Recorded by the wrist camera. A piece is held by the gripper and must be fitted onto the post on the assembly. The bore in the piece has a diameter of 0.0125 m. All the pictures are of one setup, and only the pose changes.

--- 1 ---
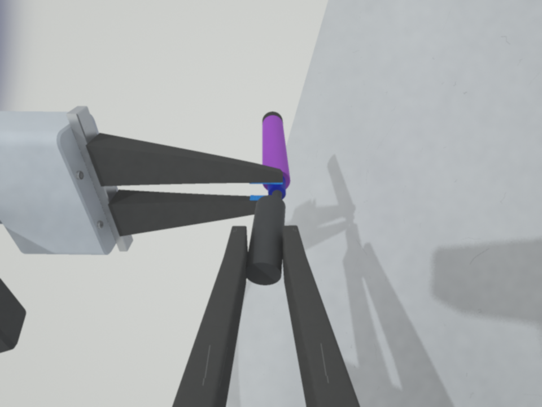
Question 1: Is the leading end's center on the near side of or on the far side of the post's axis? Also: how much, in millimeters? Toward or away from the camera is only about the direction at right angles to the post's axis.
0.1 mm to the far side
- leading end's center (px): (270, 206)

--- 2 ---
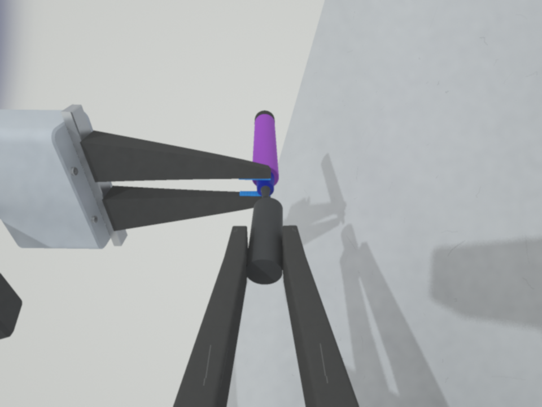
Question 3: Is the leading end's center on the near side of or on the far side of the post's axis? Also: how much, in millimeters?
0.8 mm to the far side
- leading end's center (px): (268, 209)

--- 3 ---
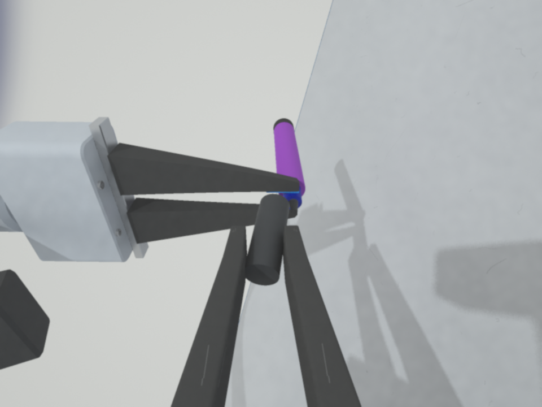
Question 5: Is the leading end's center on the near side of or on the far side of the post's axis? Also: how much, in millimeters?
7.8 mm to the near side
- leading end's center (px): (274, 204)

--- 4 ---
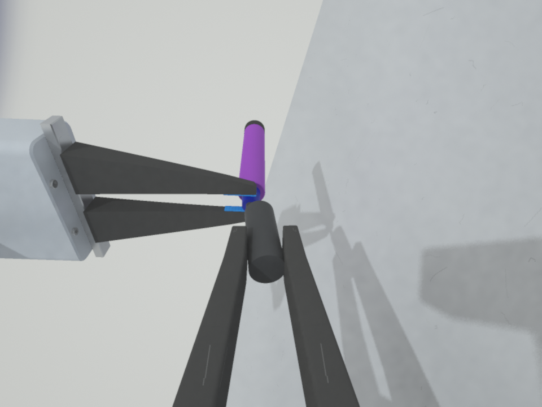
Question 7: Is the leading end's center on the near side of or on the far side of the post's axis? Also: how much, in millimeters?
3.6 mm to the near side
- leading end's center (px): (259, 212)

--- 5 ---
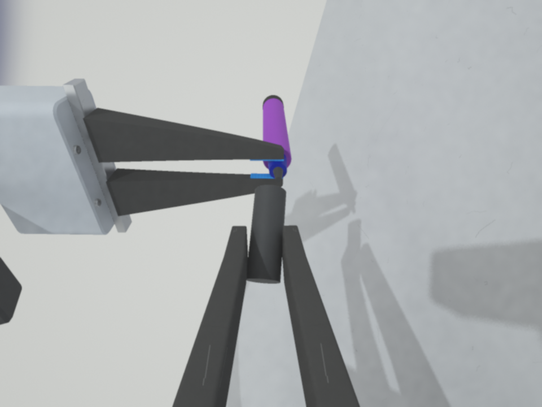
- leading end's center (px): (270, 191)

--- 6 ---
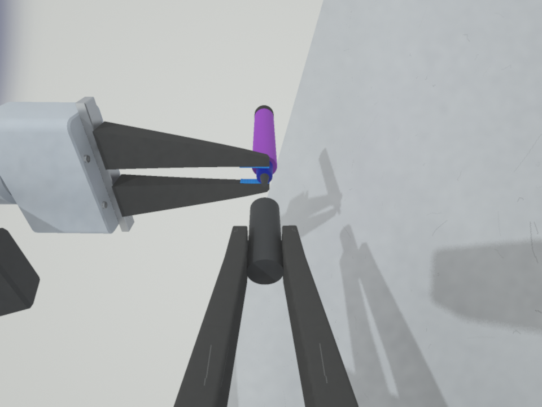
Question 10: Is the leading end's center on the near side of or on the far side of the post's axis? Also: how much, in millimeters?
0.0 mm
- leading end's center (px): (264, 209)

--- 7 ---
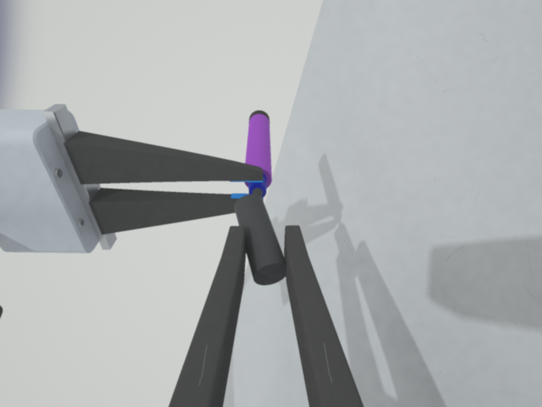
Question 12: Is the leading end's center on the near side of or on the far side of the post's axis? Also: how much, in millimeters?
0.0 mm
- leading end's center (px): (248, 205)

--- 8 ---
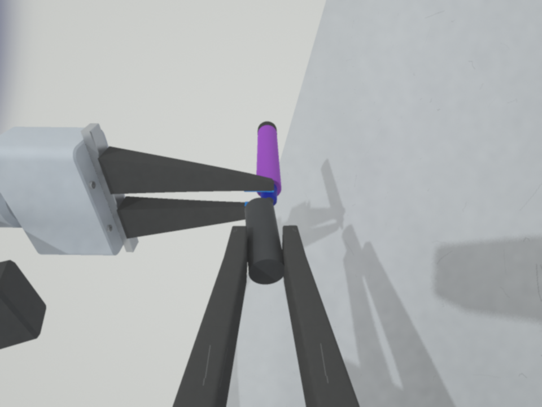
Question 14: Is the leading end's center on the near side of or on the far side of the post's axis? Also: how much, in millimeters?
12.8 mm to the near side
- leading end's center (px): (259, 209)
